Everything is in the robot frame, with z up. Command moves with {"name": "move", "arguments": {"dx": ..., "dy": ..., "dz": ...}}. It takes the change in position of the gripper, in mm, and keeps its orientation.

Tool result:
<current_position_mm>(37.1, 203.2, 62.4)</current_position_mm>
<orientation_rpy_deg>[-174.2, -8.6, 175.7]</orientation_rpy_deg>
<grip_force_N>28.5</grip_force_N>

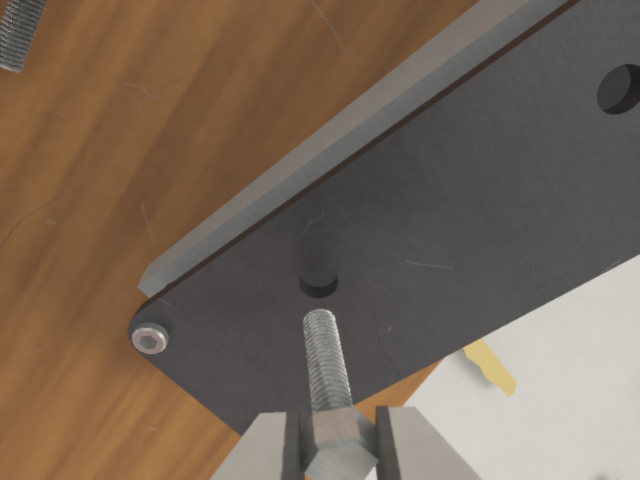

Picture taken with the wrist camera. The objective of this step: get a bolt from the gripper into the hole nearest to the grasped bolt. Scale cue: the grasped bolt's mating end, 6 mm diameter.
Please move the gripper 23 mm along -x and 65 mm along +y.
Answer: {"name": "move", "arguments": {"dx": -23.0, "dy": 65.0, "dz": 0.0}}
